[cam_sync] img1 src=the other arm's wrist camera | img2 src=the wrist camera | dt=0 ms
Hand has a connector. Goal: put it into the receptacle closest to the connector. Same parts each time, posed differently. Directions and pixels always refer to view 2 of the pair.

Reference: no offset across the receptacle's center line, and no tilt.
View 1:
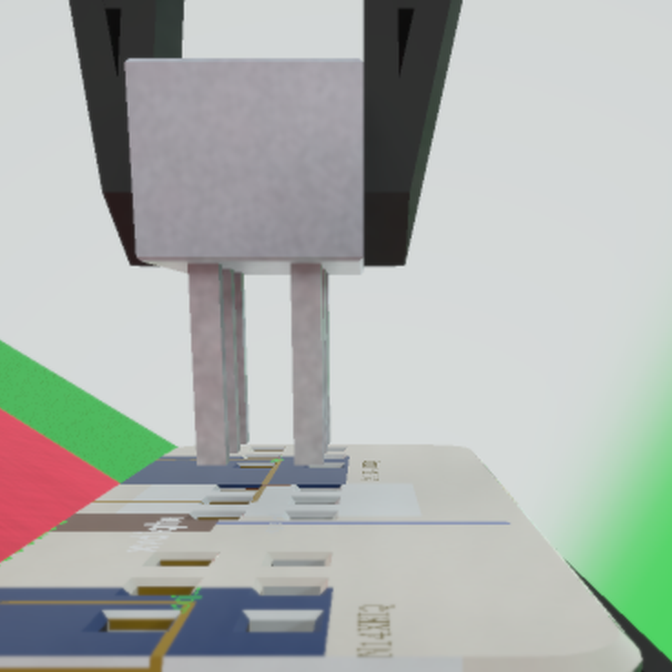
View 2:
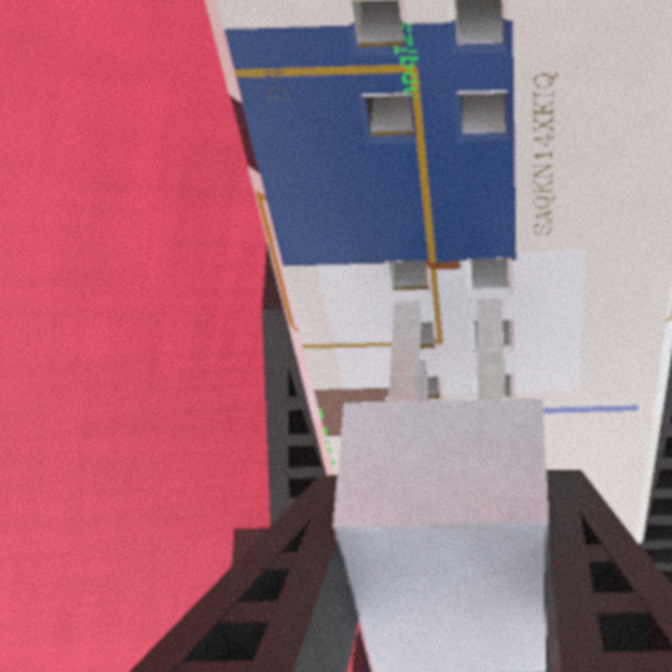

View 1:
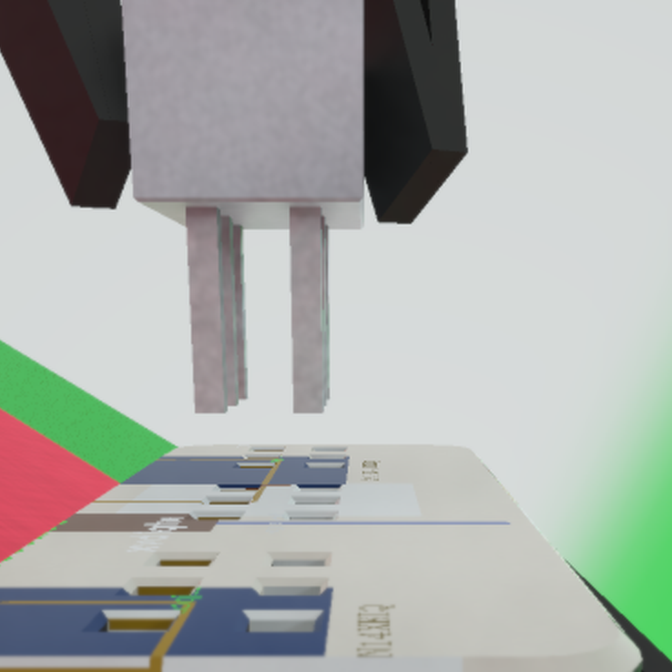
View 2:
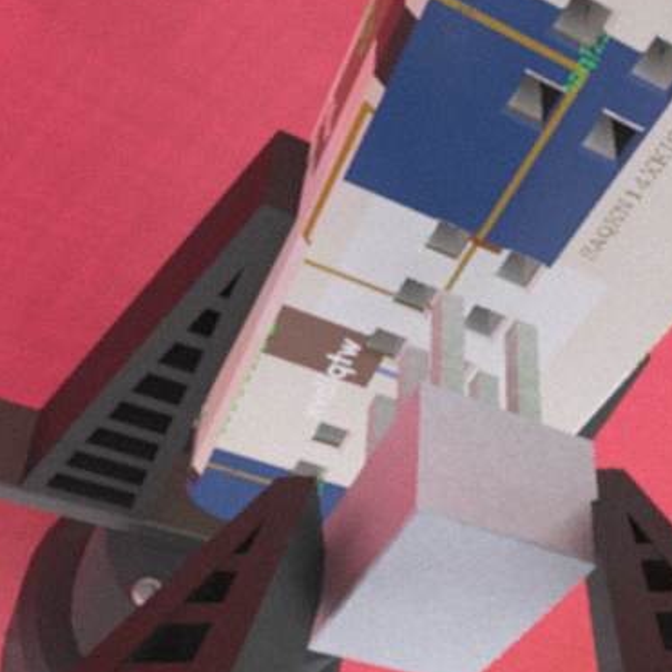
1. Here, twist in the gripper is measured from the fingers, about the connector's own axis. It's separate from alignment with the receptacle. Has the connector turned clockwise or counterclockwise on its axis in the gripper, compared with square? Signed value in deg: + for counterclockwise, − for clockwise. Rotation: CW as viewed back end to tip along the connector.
-30
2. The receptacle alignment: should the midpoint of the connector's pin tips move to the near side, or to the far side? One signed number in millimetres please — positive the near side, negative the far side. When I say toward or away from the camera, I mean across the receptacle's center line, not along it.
-0.2
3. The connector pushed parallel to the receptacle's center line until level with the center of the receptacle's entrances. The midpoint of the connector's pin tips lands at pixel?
(450, 310)
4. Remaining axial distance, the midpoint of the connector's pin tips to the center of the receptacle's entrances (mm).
8.5 mm
